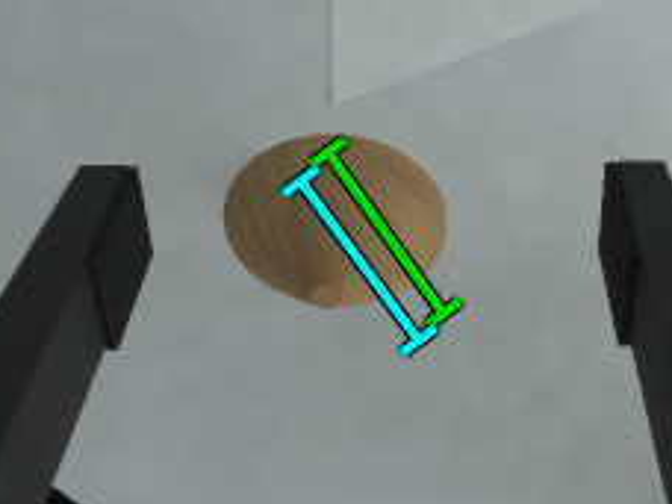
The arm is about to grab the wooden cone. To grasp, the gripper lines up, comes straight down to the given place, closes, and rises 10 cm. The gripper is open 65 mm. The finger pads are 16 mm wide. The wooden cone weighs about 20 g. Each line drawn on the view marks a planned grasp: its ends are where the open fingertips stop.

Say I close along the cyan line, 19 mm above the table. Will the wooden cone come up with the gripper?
No.
